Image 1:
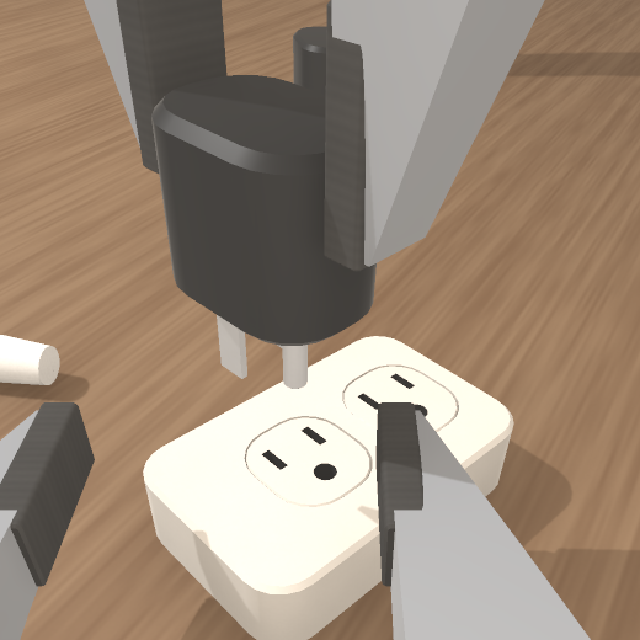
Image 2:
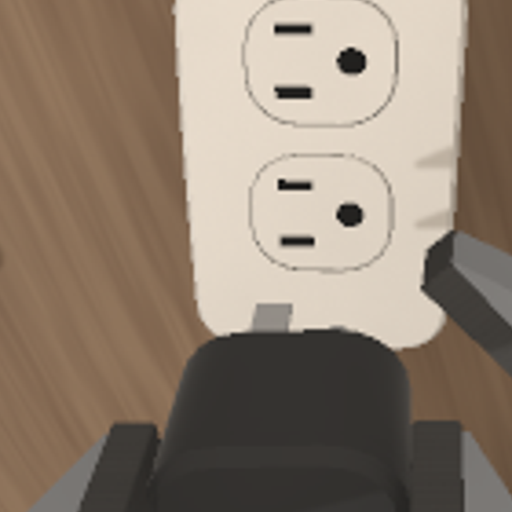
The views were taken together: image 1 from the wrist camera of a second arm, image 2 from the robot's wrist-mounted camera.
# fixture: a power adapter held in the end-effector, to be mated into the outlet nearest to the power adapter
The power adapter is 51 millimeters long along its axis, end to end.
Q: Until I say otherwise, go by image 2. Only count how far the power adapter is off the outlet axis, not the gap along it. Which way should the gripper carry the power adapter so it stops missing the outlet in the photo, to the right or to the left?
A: It should carry it to the left.

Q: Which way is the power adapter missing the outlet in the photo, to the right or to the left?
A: It's missing it to the right.

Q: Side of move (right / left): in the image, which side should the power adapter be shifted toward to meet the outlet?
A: Left

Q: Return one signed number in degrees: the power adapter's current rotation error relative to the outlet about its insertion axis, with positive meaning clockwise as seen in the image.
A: -3

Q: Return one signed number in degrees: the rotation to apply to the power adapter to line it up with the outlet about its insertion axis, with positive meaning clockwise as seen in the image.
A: 3

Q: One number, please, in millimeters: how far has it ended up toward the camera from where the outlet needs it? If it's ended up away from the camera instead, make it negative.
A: -9.0 mm

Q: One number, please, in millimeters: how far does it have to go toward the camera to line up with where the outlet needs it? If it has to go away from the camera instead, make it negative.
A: +9.0 mm

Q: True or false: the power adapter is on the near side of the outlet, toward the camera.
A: False
